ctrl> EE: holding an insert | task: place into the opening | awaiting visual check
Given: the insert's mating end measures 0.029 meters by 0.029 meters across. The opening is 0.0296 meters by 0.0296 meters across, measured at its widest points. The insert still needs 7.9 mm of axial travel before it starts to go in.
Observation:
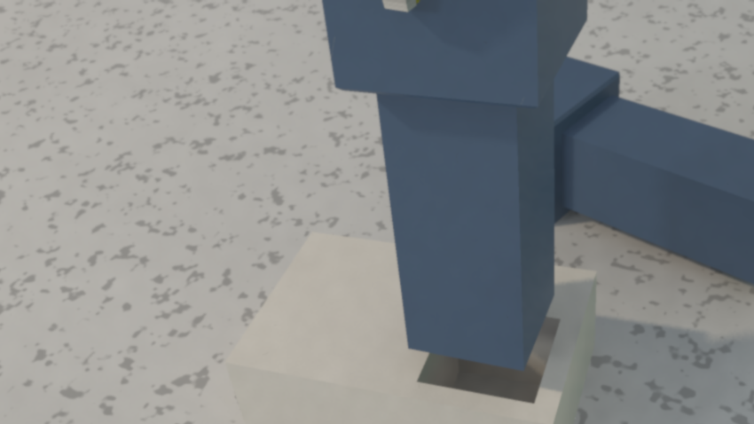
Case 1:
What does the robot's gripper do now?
Tilt the insert's tail end 3° towards the camera, pivoting on its tip. Shift the insert 1 mm right and 2 mm towards the camera. Then push it straight in.
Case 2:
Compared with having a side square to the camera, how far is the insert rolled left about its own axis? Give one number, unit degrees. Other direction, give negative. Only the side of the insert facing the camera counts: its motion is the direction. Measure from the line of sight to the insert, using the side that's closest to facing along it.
20
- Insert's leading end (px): (483, 321)
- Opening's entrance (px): (490, 349)
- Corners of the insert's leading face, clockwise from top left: (447, 277), (554, 294), (523, 371), (408, 348)
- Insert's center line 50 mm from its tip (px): (472, 146)
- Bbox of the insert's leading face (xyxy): [408, 277, 554, 371]
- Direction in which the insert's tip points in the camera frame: [0.08, 0.81, 0.58]
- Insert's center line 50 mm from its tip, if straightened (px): (470, 153)
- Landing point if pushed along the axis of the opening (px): (484, 343)
